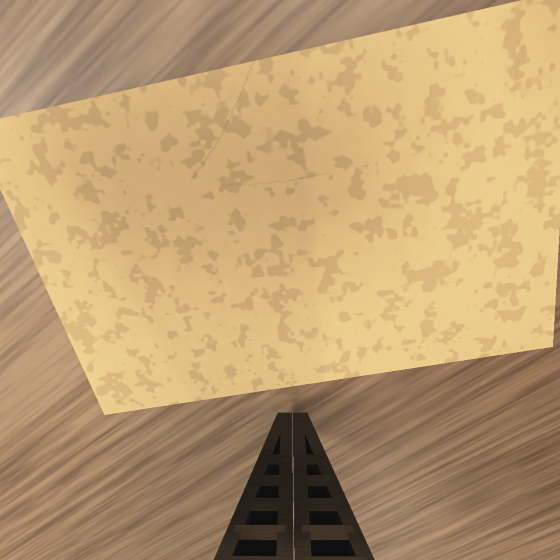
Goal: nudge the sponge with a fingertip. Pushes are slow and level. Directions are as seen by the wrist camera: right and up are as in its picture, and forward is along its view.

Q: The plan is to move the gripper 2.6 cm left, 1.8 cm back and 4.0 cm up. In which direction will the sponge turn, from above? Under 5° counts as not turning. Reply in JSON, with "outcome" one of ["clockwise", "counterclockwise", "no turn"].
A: {"outcome": "clockwise"}

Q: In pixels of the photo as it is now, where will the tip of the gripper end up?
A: [198, 301]

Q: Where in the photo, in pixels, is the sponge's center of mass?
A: [289, 224]

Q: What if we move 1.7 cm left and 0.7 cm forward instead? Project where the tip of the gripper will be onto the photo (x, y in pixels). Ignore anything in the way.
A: [238, 419]

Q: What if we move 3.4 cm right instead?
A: [400, 426]
